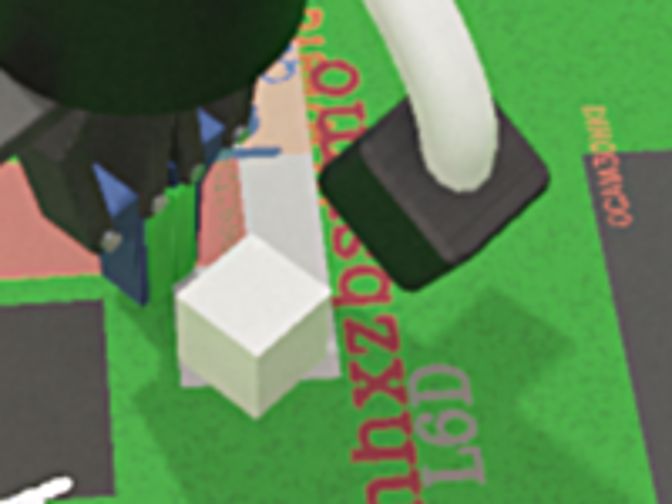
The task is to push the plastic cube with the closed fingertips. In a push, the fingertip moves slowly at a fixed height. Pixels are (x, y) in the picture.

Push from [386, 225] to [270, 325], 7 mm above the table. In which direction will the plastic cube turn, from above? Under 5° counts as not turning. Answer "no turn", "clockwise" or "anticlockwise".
no turn
